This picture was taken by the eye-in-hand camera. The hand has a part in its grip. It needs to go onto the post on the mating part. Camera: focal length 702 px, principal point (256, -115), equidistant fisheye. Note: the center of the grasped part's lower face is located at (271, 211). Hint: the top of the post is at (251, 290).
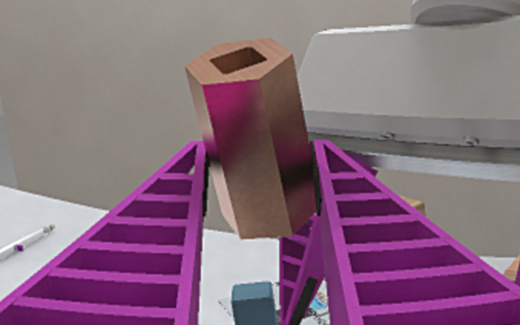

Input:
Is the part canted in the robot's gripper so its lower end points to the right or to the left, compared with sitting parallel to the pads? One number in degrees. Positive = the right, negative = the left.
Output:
+11
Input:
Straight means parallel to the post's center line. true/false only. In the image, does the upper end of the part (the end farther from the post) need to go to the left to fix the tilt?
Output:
false
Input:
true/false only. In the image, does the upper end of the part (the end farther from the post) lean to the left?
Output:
true
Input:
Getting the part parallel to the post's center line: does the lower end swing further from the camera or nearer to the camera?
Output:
Nearer
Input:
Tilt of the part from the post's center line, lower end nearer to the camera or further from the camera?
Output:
Further
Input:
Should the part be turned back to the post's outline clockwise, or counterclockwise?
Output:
clockwise
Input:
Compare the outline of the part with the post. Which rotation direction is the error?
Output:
Counterclockwise
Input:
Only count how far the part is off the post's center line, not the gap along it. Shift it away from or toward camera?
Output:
Toward
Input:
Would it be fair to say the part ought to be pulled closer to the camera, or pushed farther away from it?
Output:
pulled
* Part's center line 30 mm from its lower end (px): (246, 101)
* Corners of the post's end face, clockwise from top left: (234, 284), (268, 280), (269, 296), (233, 300)
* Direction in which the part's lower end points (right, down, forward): [0.18, 0.97, 0.17]
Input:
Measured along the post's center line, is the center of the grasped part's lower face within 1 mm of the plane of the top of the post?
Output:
No
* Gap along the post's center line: 19 mm
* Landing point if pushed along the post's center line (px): (281, 283)
